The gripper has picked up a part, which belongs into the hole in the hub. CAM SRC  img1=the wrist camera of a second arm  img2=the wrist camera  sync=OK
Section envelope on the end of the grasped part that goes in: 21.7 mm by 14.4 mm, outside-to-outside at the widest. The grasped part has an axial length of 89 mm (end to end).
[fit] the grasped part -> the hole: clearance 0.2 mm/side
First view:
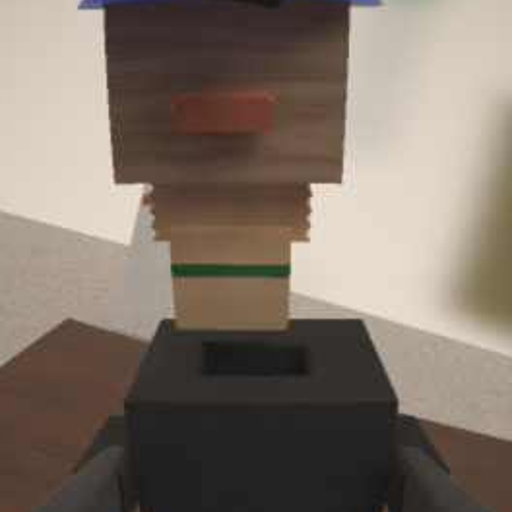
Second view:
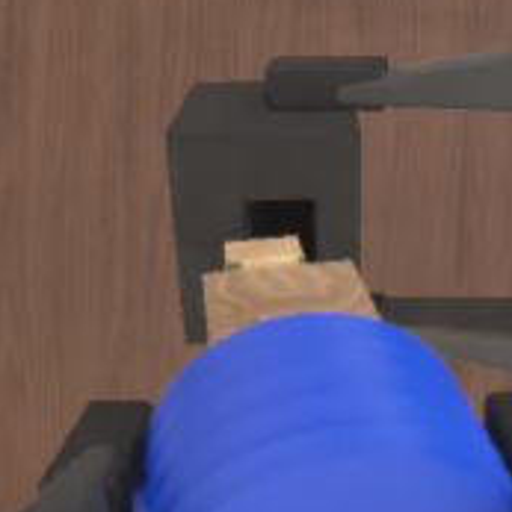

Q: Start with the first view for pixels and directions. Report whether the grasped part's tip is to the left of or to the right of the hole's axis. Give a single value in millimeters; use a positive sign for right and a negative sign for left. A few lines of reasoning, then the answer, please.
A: Tip at (233, 312), hole at (254, 358)
Gap along the axis ≈ 8.6 mm
Pushed straight in, it lands at (234, 350)
Its miss has a component of 19.7 px left
Scale that way ≈ 4.84 px/mm
Offset = 19.7 / 4.84 = 4.1 mm
=> -4.1
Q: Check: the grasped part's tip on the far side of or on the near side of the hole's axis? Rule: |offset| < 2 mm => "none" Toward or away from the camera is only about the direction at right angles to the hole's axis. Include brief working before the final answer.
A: The first view: tip at (233, 312), hole at (254, 358)
The second view: tip at (262, 285), hole at (280, 249)
Let g be the gap along the axis, d the offset away from the first view's camera, and s the offset to the right in the first view
s ≈ -4.1 mm
In the first view it looks 9.3 mm out along the axis: 0.9 g + 0.43 d + 0.01 s = 9.3
In the second view it looks -3.1 mm across the axis (right is positive): -0.99 d - 0.15 s = -3.1
Solving: g = 8.6 mm, d = 3.8 mm
=> Far side
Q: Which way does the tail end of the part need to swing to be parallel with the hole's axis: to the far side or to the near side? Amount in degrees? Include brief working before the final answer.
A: If it were straight, the part would be seen about 69° from end-on
It's seen about 60° from end-on
Its tail end leans 69 - 60 = 9° to the near side, so its tip points to the far side
=> Far side, 9 degrees
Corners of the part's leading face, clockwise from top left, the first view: (187, 296), (283, 297), (285, 330), (179, 329)
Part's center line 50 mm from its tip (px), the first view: (230, 59)
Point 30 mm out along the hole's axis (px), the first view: (253, 211)
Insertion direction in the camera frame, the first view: [0.00, 0.94, 0.35]
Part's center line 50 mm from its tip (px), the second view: (298, 426)
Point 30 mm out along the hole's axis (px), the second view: (275, 318)
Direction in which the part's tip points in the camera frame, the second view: [-0.18, -0.37, 0.91]
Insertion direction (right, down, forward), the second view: [-0.02, -0.39, 0.92]
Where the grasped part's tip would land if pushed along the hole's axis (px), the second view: (264, 267)
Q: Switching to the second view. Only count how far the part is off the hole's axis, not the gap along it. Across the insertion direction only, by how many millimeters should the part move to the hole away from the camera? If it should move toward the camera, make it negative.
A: -4.6 mm
